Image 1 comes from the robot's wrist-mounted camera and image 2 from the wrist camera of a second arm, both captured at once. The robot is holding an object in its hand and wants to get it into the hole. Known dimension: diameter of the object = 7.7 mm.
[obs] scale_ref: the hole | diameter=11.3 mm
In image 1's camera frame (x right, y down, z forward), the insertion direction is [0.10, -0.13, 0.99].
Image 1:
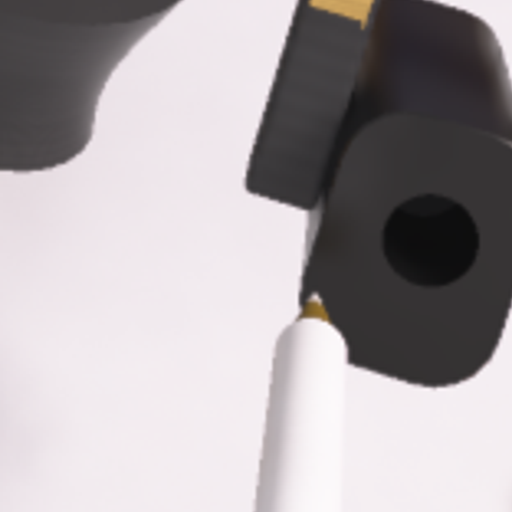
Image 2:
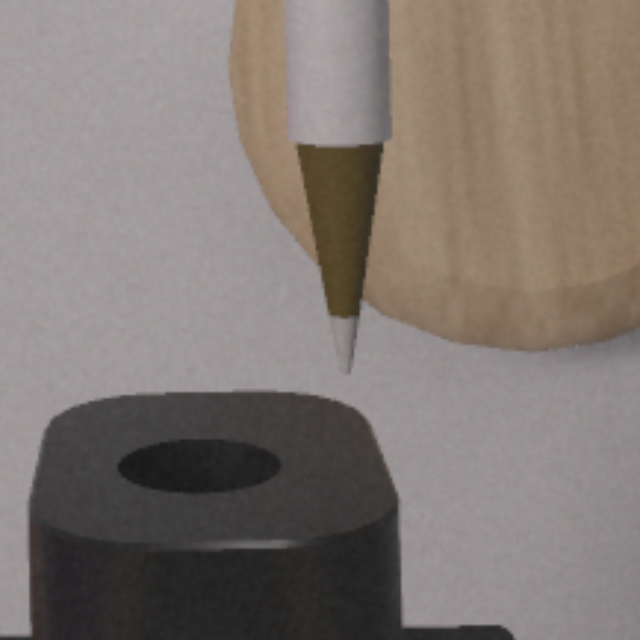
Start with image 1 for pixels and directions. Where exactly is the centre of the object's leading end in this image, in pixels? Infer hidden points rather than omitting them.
[314, 296]
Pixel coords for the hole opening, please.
[430, 240]
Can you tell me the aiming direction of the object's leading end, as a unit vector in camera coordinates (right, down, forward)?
[0.10, -0.13, 0.99]
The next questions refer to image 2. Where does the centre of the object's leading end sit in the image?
[345, 372]
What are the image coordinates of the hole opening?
[199, 465]
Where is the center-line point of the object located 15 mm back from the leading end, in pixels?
[340, 170]
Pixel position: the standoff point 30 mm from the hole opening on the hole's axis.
[188, 28]
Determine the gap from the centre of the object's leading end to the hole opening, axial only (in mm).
3.5
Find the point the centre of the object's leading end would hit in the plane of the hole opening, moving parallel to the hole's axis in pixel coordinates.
[346, 419]
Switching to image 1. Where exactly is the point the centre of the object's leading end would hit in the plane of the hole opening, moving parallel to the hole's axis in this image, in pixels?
[315, 286]
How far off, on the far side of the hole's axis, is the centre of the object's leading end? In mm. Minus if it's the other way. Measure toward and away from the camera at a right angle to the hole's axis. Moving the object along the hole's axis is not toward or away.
+5.7
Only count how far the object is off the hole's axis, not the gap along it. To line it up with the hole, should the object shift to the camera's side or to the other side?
the camera's side
